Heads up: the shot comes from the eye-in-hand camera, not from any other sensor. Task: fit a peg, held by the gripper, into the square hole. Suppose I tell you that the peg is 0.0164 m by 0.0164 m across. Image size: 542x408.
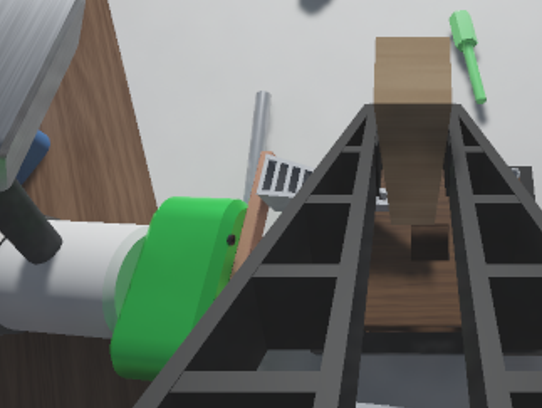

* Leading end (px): (412, 203)
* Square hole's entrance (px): (429, 242)
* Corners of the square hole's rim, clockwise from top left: (410, 223), (448, 223), (449, 261), (410, 261)
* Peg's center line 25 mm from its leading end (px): (412, 181)
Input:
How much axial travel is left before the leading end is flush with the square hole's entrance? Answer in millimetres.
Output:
Unclear at this size: probably 35 to 60 mm. A closer look would settle it.
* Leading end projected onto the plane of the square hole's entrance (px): (414, 233)
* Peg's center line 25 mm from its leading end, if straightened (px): (411, 178)
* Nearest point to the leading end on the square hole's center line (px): (431, 214)
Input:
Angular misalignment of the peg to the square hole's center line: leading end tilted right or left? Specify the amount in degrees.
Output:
Left, 1.0°
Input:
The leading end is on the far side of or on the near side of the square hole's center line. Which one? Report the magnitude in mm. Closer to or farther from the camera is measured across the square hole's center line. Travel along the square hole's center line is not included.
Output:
Far side, 4 mm
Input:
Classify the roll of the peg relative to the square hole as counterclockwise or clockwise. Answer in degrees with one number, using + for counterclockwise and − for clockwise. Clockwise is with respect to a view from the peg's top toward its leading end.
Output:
0.2
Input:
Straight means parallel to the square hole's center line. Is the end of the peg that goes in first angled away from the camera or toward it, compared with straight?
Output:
away
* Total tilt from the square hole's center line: 2.6°
